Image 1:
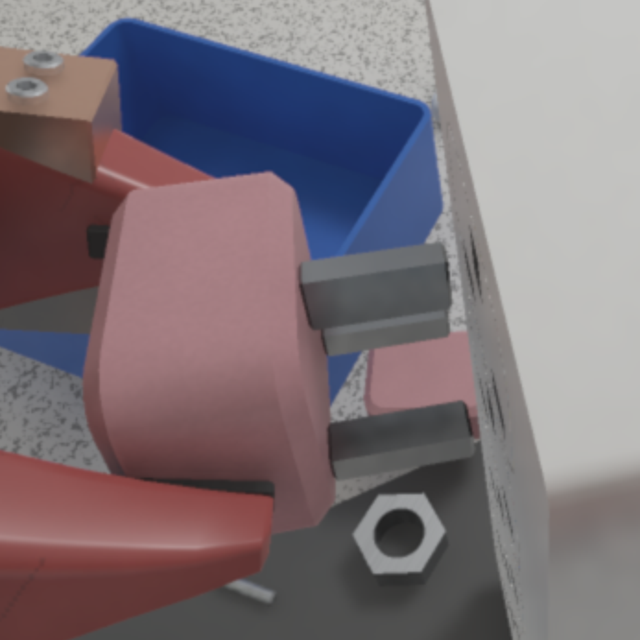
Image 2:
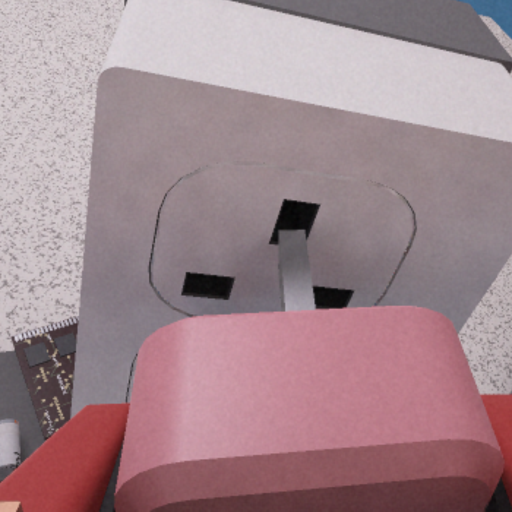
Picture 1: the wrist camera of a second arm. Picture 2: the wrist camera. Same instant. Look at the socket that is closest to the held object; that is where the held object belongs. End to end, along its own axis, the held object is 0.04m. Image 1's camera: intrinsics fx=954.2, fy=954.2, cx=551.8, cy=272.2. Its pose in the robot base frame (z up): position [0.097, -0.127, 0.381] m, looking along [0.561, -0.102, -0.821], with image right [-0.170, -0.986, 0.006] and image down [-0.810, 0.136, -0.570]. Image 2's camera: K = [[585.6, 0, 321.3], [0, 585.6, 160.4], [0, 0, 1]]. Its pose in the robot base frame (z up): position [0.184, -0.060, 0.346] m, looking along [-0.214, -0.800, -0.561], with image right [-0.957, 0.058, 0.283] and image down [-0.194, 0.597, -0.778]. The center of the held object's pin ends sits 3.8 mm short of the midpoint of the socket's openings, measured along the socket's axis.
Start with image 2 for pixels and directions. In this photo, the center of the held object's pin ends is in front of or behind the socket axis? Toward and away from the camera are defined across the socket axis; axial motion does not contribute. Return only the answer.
behind
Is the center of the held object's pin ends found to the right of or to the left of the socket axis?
right
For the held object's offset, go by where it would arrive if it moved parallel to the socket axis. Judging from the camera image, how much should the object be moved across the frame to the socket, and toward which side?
0.8 mm toward the left
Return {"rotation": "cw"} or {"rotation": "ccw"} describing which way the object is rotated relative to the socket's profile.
{"rotation": "ccw"}
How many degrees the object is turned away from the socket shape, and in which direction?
13.0° counterclockwise
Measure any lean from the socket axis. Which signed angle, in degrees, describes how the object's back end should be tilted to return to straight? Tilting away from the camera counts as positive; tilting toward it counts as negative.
+2.4°
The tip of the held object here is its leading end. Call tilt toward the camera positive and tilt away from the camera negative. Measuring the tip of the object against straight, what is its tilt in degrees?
-2.4°
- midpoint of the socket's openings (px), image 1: (479, 297)
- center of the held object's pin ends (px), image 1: (453, 317)
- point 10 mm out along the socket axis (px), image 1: (403, 311)
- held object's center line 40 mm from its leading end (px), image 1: (136, 367)
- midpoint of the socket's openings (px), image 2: (282, 256)
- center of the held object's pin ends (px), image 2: (289, 280)
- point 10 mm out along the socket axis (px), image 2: (286, 303)
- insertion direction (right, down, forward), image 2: [-0.11, -0.61, 0.79]
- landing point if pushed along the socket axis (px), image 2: (288, 263)
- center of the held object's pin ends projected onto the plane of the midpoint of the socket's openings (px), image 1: (481, 312)
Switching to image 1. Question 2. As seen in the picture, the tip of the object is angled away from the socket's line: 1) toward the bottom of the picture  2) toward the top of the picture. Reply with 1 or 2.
1
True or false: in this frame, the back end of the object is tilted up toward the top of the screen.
True
